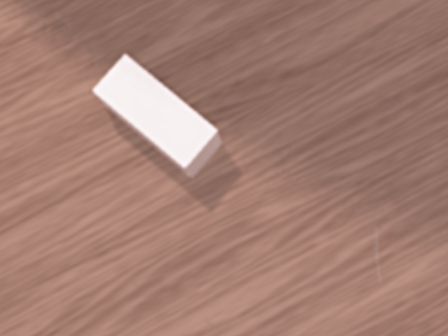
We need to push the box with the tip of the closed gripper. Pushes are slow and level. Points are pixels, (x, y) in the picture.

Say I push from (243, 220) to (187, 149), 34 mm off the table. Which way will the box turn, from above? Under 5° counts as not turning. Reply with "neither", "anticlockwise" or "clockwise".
neither
